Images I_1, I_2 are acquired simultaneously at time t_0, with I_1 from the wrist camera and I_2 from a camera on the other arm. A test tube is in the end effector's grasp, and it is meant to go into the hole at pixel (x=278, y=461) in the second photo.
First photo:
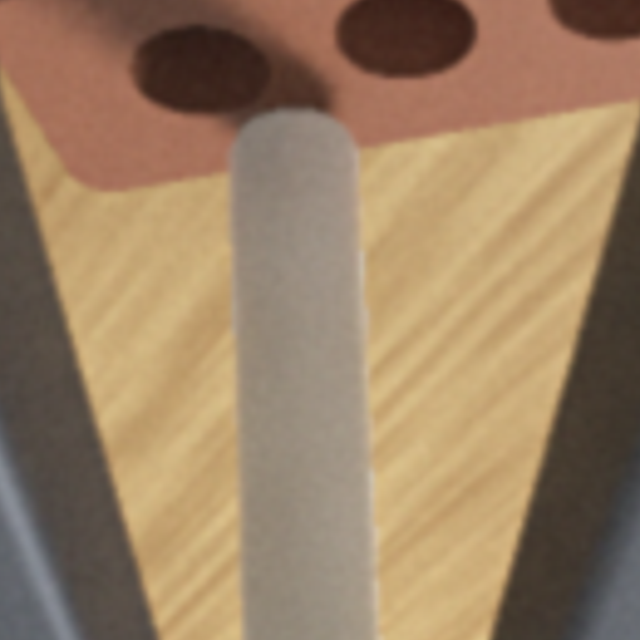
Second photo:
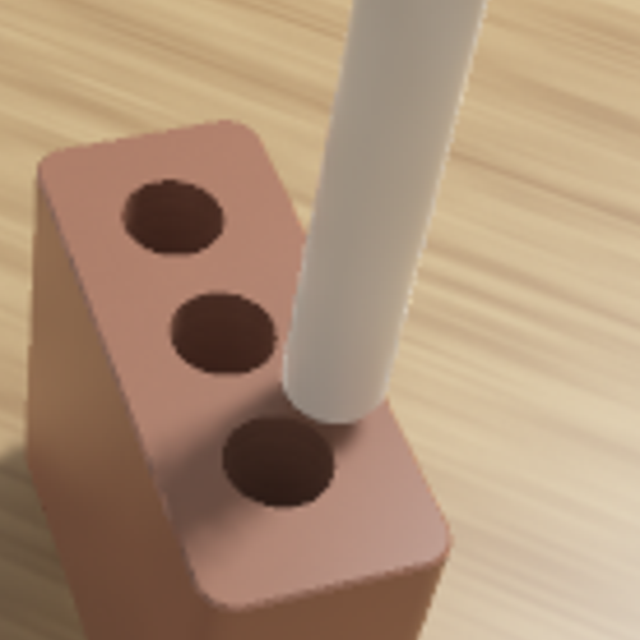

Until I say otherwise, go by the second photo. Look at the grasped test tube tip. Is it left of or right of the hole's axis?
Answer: Right

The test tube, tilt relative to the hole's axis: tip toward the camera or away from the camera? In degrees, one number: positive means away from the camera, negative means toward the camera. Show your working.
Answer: If it were straight, the test tube would be seen about 38° from end-on
It's seen about 40° from end-on
Its back end leans 40 - 38 = 2° away from the camera, so its tip points toward the camera
Final answer: -2

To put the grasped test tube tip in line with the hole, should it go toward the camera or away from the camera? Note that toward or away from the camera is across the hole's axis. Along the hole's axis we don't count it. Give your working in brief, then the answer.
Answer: The second photo: tip at (332, 386), hole at (278, 461)
The first photo: tip at (292, 146), hole at (199, 72)
Let g be the gap along the axis, d the offset away from the second photo's camera, and s the offset to the right in the second photo
s ≈ 3.1 mm
In the second photo it looks 7.5 mm out along the axis: 0.59 g + 0.81 d - 0.01 s = 7.5
In the first photo it looks 6.7 mm across the axis (right is positive): 0.98 d - 0.2 s = 6.7
Solving: g = 2.5 mm, d = 7.5 mm
Final answer: Toward
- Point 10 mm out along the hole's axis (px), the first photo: (197, 195)
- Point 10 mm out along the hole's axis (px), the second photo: (293, 392)
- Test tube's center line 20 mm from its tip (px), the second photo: (367, 229)
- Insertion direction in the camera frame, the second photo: [-0.03, 0.62, 0.78]
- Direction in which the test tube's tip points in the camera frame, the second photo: [-0.03, 0.65, 0.76]
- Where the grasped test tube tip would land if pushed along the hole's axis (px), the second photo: (328, 403)
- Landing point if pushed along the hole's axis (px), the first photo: (292, 115)
